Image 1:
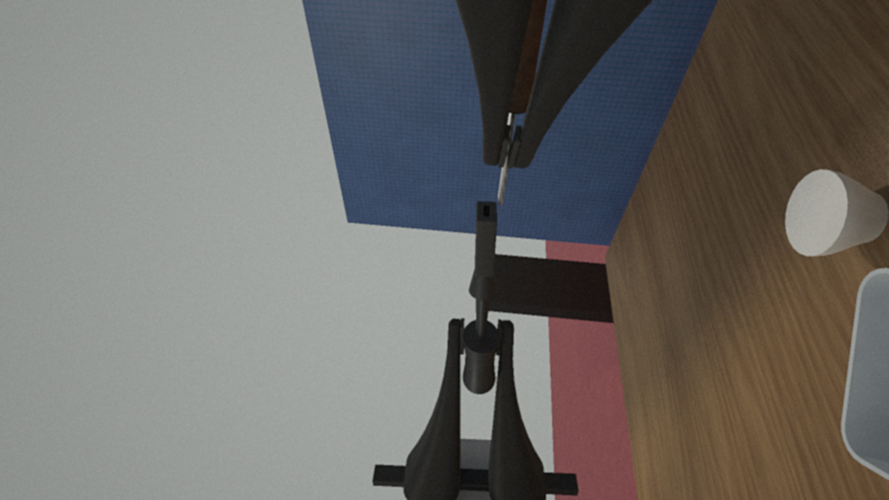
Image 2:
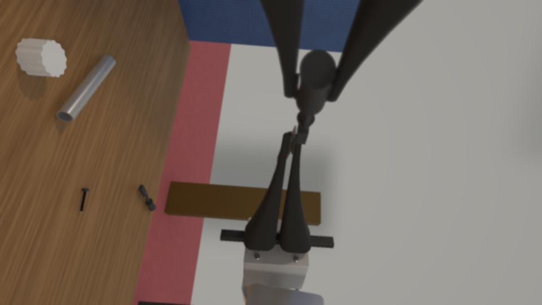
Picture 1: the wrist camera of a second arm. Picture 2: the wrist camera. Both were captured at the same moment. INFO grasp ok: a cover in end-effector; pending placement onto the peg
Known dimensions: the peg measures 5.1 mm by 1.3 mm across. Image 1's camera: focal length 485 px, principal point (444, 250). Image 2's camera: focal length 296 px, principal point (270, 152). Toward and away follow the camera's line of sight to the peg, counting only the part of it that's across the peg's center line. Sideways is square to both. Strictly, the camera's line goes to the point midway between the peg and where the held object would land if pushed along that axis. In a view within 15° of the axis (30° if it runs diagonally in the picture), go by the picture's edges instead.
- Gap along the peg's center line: 1 mm
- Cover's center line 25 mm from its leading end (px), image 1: (483, 276)
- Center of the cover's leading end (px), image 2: (301, 136)
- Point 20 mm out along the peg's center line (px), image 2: (299, 119)
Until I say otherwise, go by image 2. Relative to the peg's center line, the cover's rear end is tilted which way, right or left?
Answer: Left
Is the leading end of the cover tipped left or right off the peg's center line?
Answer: Right
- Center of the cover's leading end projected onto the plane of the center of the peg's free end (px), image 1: (486, 208)
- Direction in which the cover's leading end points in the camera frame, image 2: [0.02, 0.25, 0.97]
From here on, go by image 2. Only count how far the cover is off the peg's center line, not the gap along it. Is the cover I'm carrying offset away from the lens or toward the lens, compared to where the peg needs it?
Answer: It's offset toward the lens.
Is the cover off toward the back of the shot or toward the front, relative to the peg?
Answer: Toward the front
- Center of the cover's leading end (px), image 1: (486, 210)
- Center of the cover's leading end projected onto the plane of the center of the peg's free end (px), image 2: (301, 137)
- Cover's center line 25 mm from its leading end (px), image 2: (304, 122)
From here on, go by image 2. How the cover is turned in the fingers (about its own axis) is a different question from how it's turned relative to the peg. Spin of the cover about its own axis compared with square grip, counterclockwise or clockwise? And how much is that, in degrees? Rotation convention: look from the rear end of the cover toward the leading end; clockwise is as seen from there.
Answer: 0.0°
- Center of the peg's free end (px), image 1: (500, 200)
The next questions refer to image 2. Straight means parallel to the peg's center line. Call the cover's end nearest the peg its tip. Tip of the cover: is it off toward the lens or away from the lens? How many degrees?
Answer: Toward the lens, 2.2°
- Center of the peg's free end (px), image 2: (295, 129)
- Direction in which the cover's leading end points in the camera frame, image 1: [-0.02, -0.76, -0.65]
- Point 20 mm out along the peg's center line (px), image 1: (492, 257)
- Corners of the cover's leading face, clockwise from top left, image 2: (297, 128), (306, 129), (305, 144), (295, 143)
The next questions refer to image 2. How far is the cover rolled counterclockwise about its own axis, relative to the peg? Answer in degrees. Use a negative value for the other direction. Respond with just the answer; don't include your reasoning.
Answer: -2.4
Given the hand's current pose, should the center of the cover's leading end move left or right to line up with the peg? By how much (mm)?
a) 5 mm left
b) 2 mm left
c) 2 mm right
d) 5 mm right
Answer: a
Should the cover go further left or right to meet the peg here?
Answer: left
